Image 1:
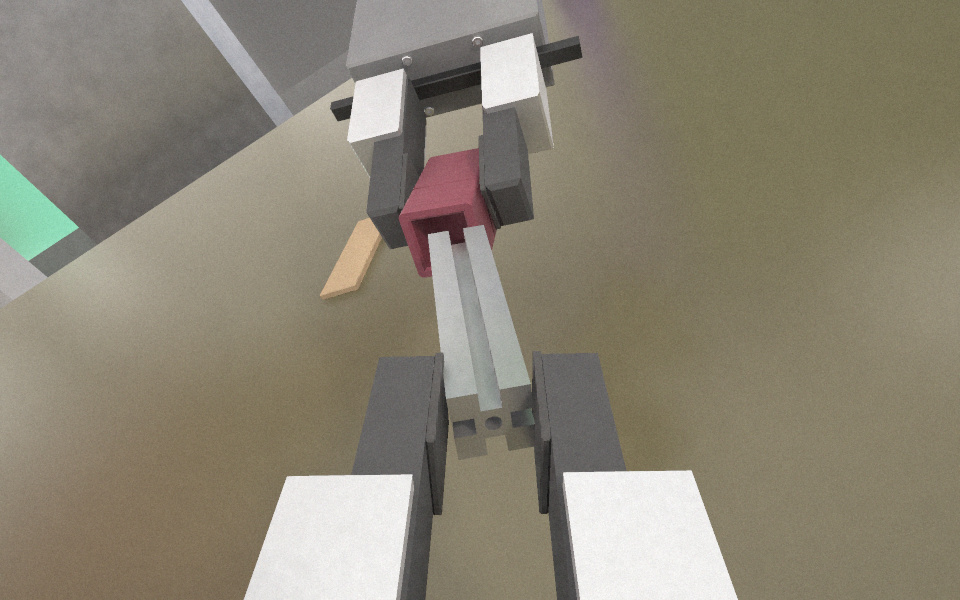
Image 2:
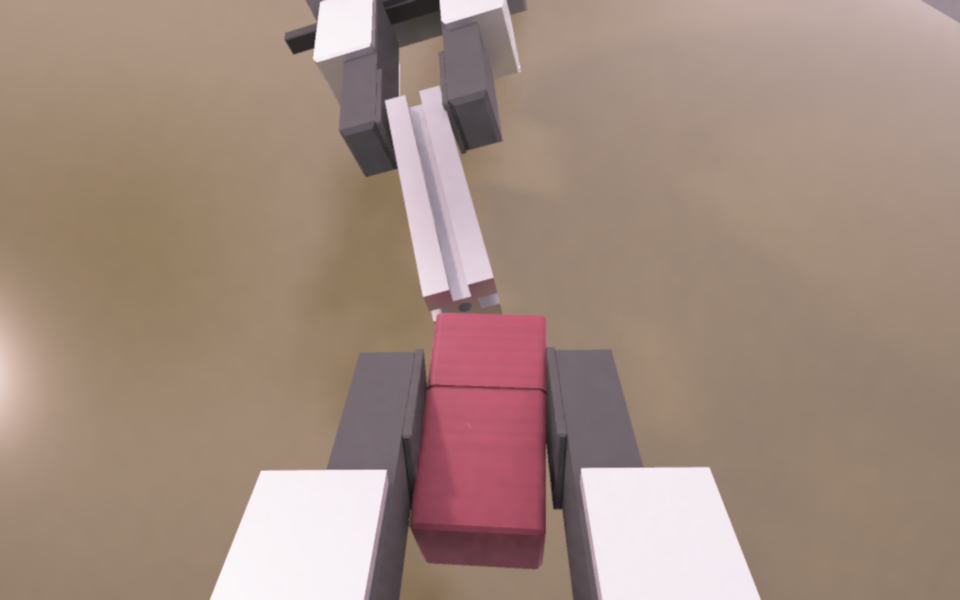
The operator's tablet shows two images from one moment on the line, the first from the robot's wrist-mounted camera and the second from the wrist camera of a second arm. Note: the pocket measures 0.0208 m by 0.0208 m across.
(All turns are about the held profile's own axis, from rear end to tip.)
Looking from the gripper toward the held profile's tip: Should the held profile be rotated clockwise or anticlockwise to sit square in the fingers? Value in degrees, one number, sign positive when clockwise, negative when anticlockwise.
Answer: +6
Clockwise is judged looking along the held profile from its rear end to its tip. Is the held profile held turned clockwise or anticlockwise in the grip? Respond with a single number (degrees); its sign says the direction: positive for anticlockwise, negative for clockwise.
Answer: +6
